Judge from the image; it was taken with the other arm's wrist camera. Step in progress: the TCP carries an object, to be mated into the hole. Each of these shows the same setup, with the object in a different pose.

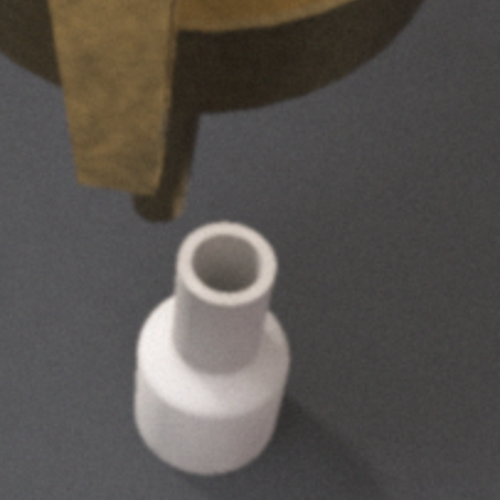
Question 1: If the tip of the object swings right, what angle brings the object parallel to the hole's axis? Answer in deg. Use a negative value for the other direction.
1

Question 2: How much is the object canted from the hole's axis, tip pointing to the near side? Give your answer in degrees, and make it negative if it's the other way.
-6

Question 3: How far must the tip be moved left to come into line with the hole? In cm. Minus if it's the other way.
-0.9

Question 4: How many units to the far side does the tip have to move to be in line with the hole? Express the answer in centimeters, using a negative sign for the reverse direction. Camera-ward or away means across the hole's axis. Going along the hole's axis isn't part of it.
0.4
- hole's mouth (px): [226, 263]

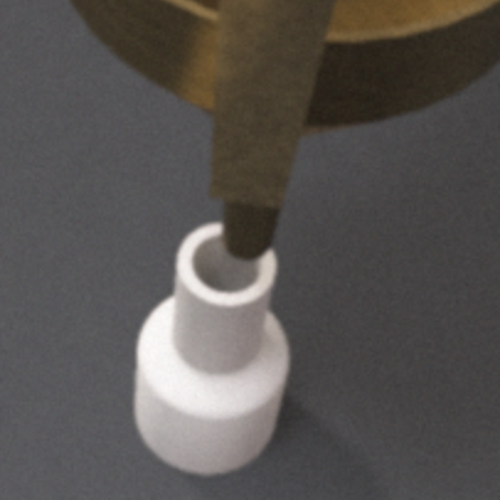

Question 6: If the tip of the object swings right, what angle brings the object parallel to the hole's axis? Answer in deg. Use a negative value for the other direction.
0

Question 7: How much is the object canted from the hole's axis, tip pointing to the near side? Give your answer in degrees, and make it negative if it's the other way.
-2

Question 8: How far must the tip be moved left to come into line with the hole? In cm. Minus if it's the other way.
0.2

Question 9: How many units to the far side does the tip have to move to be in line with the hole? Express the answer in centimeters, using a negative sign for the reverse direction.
0.3
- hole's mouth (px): [226, 263]

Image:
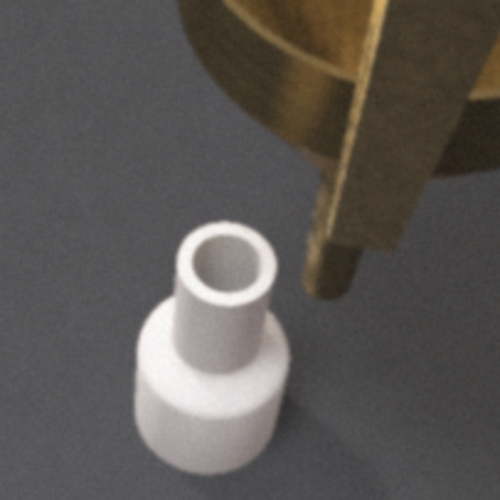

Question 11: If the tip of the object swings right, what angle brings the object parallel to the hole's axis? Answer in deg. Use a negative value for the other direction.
0

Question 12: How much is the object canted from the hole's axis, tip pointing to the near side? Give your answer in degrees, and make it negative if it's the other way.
0

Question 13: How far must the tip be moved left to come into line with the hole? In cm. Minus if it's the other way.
1.2
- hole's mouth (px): [226, 263]
